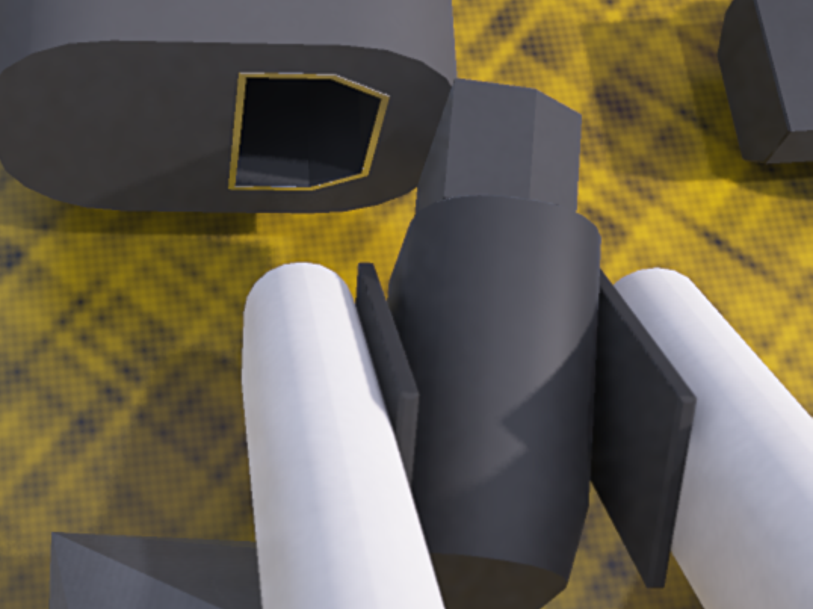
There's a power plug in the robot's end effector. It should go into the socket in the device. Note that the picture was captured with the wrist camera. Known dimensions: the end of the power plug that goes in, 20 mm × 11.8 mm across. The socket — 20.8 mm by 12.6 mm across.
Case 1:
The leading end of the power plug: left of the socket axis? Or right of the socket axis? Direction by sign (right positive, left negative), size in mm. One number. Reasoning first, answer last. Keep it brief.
Tip at (498, 142), socket at (305, 136)
Gap along the axis ≈ 2.7 mm
Pushed straight in, it lands at (496, 117)
Its miss has a component of 191.3 px right
Scale that way ≈ 10.67 px/mm
Offset = 191.3 / 10.67 = 17.9 mm
Answer: +17.9

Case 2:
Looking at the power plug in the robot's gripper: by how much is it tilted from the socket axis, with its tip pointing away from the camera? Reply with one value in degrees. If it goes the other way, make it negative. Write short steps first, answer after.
If it were straight, the power plug would be seen about 61° from end-on
It's seen about 60° from end-on
Its rear end leans 61 - 60 = 1° toward the camera, so its tip points away from the camera
Answer: +1

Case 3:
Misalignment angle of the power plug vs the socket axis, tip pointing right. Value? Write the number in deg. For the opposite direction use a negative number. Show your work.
Tip at (498, 142)
30 mm back along its center line: (474, 448)
If it were straight, that would be at (523, 452)
The difference has a component of 48.4 px left
At about 11.94 px/mm, that's 48.4 / 11.94 = 4.1 mm
Its rear end leans asin(4.1 / 30) = 8° that way, so its tip points right
Answer: +8

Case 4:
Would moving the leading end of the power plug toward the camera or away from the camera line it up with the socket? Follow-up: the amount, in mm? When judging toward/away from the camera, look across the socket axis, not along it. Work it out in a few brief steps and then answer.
Tip at (498, 142), socket at (305, 136)
Gap along the axis ≈ 2.7 mm
Pushed straight in, it lands at (496, 117)
Its miss has a component of 5.5 px toward the camera
Scale that way ≈ 5.3 px/mm
Offset = 5.5 / 5.3 = 1.0 mm
Answer: away, 1.0 mm

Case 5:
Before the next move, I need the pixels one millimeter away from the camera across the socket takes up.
5.2

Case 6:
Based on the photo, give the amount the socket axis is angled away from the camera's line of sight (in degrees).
60°

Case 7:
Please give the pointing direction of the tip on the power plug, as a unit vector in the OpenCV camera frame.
[0.14, -0.92, 0.37]

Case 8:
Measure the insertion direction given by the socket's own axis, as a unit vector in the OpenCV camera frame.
[0.00, -0.93, 0.37]

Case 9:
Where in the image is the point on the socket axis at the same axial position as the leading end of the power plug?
(306, 160)

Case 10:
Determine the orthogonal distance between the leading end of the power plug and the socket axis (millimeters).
18.0 mm
